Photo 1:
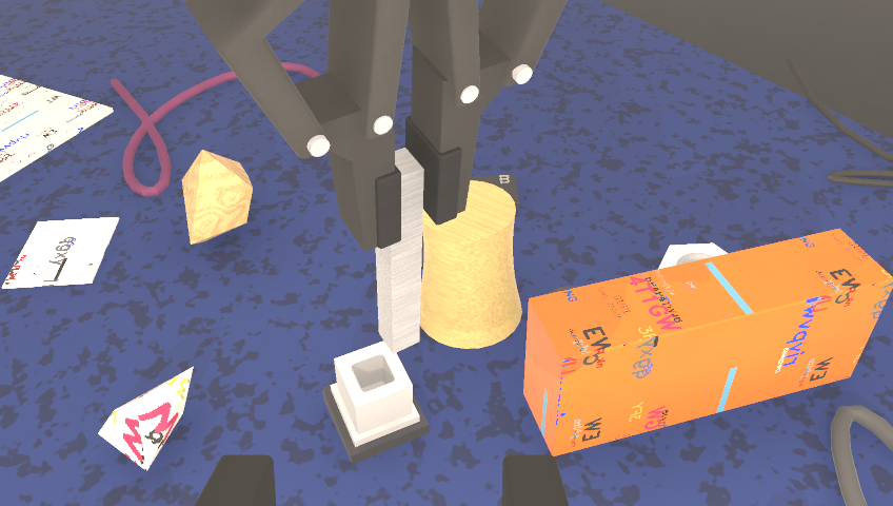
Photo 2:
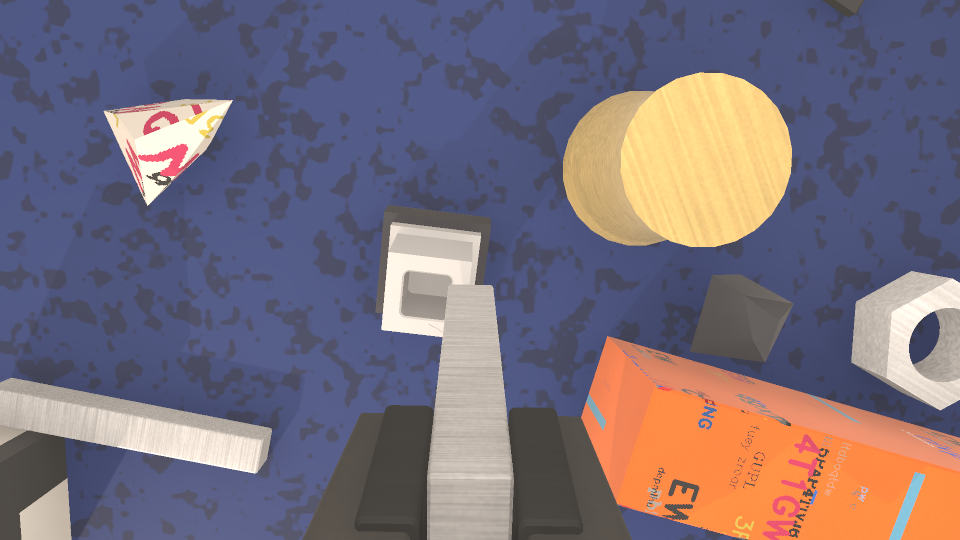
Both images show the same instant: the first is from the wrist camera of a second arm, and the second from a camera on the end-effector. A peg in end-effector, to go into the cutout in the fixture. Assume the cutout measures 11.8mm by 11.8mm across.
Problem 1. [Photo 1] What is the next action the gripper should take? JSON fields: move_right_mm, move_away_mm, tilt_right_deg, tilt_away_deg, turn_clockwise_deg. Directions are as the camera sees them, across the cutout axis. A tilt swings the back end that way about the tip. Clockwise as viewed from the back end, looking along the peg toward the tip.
{"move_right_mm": -9.1, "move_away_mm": -6.5, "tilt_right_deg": 0, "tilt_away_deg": -1, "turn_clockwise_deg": 6}

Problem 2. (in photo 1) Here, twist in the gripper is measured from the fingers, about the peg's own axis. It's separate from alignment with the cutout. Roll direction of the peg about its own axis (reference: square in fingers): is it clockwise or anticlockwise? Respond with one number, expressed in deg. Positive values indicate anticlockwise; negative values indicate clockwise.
0
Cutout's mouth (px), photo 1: (372, 371)
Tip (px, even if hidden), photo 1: (399, 337)
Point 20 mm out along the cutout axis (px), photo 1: (371, 338)
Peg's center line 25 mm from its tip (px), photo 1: (398, 290)
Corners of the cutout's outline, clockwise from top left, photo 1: (350, 364), (382, 352), (395, 379), (363, 392)
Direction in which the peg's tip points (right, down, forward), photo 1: [-0.04, 0.66, 0.75]
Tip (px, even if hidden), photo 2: (470, 305)
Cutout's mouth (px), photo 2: (426, 296)
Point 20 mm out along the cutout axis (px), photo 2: (419, 326)
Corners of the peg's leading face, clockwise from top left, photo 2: (450, 285), (491, 286), (490, 325), (449, 324)
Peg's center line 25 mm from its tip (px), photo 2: (470, 346)
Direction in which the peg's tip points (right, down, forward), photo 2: [-0.01, -0.27, 0.96]
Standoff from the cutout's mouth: 11 mm
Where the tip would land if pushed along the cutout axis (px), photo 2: (470, 290)
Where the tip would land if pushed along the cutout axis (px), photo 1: (399, 354)

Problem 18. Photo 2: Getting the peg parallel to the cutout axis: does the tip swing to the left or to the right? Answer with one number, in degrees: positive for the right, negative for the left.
0
